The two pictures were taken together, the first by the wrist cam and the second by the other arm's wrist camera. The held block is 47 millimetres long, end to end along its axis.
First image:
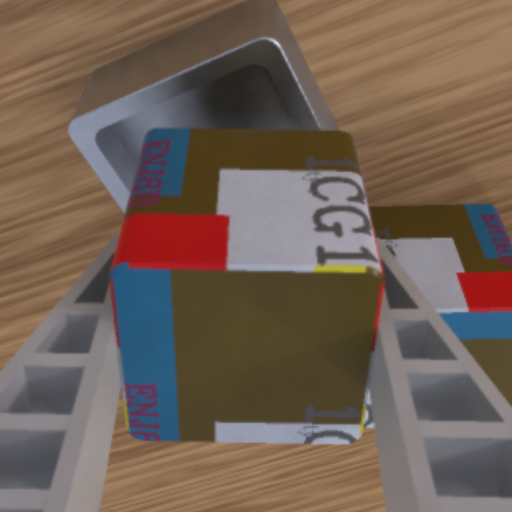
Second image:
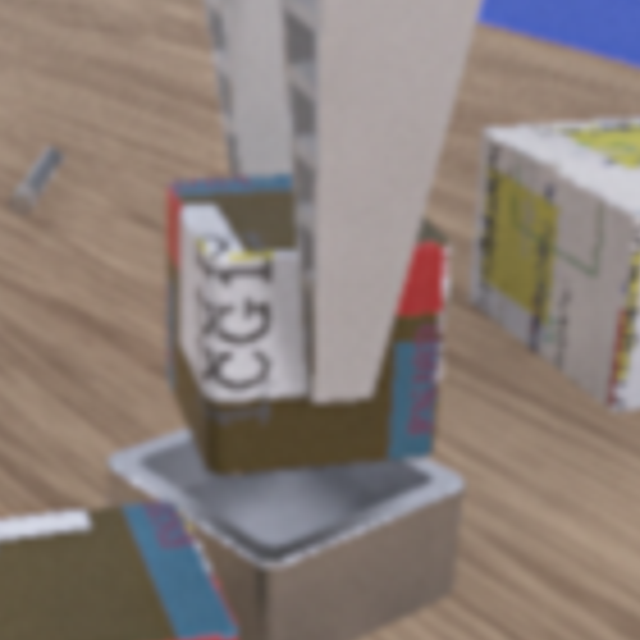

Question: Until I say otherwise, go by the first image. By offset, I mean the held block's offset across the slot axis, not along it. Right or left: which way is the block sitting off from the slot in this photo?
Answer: right

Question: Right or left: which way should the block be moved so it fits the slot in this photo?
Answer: left

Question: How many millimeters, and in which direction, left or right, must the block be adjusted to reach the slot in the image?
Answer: 8.2 mm, left

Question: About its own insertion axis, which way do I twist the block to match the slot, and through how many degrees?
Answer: Counterclockwise, through 26.6 degrees.

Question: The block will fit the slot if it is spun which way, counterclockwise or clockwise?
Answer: counterclockwise

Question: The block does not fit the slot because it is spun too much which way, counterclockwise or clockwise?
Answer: clockwise
